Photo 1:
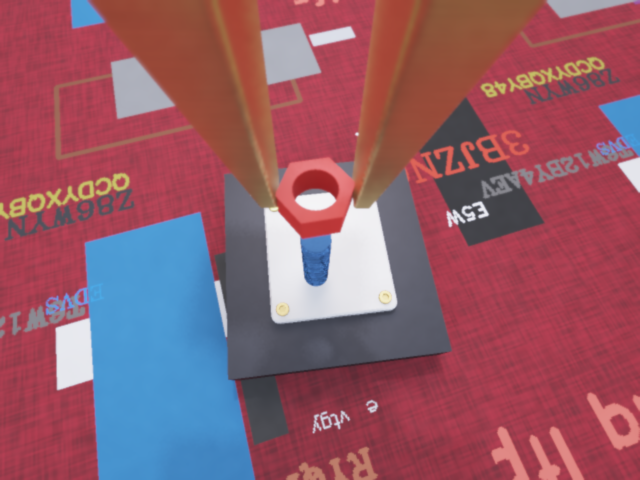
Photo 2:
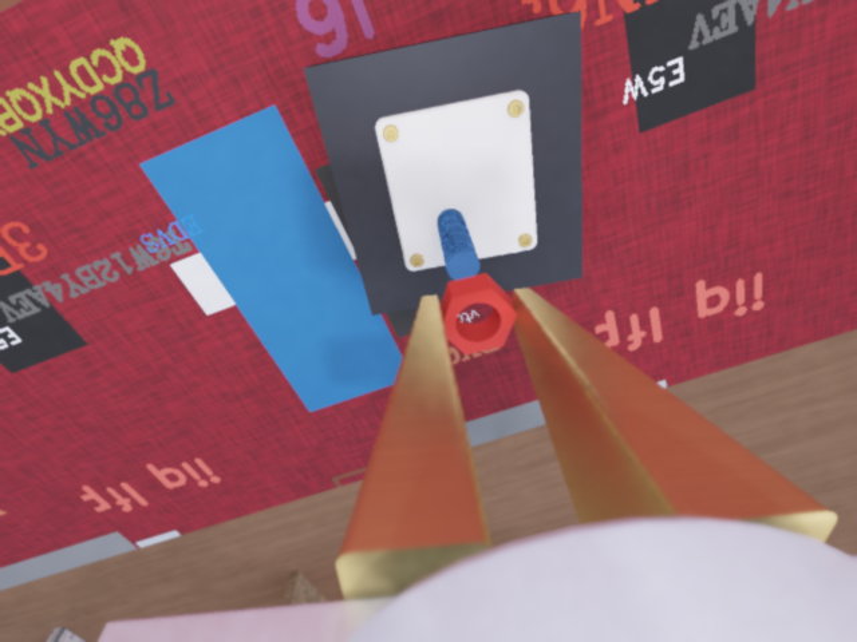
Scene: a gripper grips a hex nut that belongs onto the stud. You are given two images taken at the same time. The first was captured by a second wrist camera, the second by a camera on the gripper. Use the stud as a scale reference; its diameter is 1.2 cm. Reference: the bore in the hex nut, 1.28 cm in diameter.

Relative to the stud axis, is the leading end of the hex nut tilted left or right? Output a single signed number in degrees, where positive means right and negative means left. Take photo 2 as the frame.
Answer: -1

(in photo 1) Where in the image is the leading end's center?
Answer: (315, 207)

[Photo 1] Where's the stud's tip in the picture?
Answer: (315, 238)

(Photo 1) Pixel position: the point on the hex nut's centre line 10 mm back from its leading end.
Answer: (315, 189)

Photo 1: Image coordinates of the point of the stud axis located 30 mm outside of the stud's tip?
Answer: (315, 197)

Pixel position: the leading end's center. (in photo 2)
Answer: (473, 305)

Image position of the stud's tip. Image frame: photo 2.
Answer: (463, 267)

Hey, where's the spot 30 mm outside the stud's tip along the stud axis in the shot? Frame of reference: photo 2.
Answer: (475, 311)

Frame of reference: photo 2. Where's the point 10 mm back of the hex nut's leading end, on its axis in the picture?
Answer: (478, 322)

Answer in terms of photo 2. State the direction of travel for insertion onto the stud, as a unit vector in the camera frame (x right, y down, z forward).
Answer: [-0.05, -0.51, 0.86]

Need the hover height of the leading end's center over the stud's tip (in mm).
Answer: 25.2 mm

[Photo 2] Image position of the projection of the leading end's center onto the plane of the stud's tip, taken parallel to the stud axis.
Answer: (463, 269)

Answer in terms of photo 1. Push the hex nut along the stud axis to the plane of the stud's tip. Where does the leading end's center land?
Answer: (315, 239)

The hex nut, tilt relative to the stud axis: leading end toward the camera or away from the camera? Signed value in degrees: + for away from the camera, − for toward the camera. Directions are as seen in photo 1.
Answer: -1

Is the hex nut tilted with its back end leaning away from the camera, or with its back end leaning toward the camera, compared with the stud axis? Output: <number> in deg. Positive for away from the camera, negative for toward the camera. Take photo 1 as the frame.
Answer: 1
